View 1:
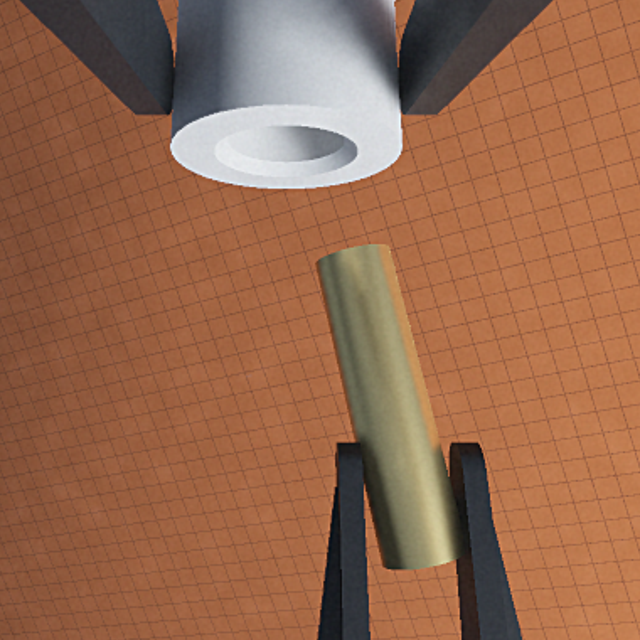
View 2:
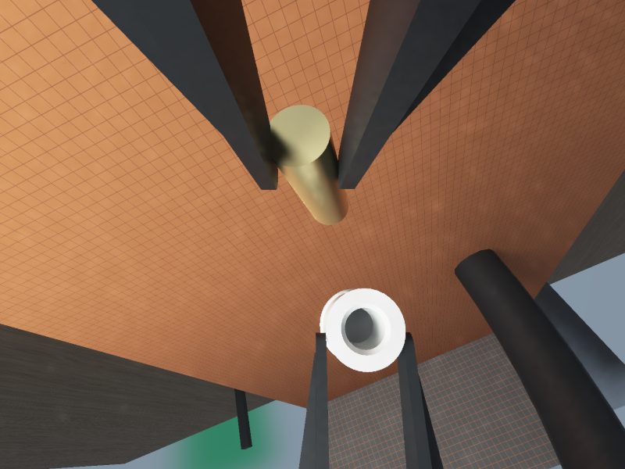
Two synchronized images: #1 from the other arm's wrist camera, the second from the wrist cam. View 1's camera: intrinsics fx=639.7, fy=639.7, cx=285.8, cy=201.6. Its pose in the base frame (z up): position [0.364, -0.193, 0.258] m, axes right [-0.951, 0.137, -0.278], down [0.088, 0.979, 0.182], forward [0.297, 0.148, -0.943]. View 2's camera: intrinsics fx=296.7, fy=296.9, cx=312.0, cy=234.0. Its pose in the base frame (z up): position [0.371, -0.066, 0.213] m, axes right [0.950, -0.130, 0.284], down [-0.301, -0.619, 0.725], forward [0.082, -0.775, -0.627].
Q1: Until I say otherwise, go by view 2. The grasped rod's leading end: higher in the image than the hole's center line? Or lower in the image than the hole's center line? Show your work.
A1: Tip at [329, 206], hole at [365, 328]
Gap along the axis ≈ 4.1 mm
Pushed straight in, it lands at [328, 209]
Its miss has a component of 119.0 px toward the top of the picture
Scale that way ≈ 2.35 px/mm
Offset = 119.0 / 2.35 = 50.6 mm
Final answer: higher

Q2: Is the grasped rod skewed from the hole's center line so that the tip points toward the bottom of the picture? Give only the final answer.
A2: no

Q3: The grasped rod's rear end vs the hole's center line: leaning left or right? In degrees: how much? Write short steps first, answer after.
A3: Tip at [329, 206]
50 mm back along its center line: [304, 152]
If it were straight, that would be at [341, 145]
The difference has a component of 37.2 px left
At about 3.73 px/mm, that's 37.2 / 3.73 = 10.0 mm
Its rear end leans asin(10.0 / 50) = 12° that way, so its tip points right
Final answer: left, 12°

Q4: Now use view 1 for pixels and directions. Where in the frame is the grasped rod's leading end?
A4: [352, 255]

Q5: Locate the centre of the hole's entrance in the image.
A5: [286, 153]

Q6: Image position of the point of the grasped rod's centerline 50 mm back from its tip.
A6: [412, 505]

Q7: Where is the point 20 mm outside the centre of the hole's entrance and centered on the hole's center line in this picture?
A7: [286, 295]

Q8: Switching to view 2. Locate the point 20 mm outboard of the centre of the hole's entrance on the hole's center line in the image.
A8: [376, 333]

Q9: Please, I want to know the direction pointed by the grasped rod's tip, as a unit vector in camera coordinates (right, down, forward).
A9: [0.19, 0.20, 0.96]

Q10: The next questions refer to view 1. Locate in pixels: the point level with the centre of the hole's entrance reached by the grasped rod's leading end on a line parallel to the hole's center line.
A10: [351, 237]
